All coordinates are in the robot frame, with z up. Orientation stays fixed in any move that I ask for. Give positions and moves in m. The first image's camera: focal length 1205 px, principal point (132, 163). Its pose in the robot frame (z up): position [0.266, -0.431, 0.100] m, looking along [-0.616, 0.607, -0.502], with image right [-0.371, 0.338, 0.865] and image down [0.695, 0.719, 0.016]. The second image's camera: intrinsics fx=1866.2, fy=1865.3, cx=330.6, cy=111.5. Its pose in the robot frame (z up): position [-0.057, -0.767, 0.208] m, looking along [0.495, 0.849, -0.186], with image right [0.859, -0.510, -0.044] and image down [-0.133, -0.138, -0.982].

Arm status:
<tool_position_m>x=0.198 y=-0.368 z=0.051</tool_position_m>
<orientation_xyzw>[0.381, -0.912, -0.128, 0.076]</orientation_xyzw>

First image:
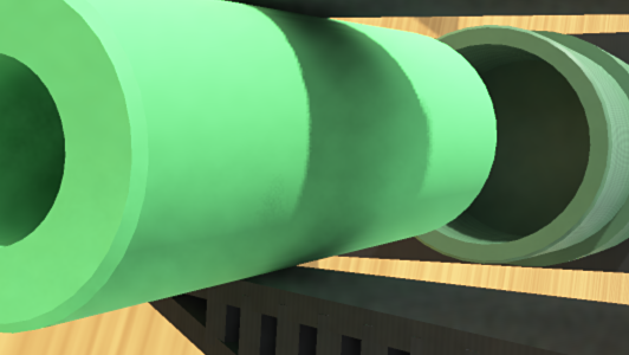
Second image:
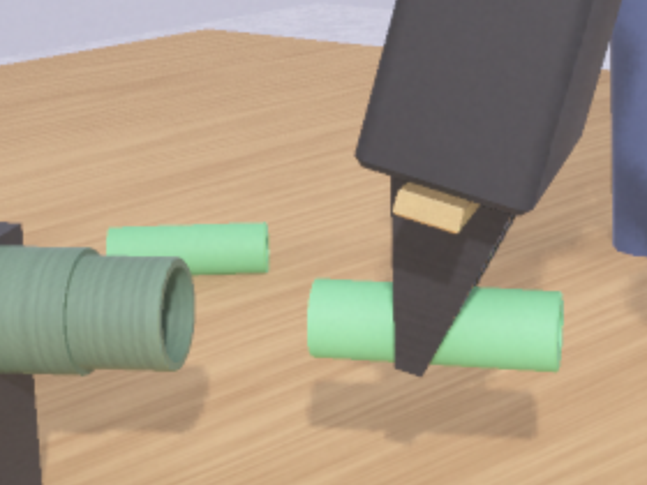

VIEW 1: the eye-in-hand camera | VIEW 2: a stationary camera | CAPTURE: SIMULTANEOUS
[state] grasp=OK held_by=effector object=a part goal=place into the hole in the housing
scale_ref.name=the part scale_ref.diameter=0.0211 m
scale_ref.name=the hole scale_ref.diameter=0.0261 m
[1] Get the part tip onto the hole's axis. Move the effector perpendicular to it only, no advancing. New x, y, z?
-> x=0.198 y=-0.368 z=0.051
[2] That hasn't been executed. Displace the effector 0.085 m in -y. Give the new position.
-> x=0.198 y=-0.453 z=0.051
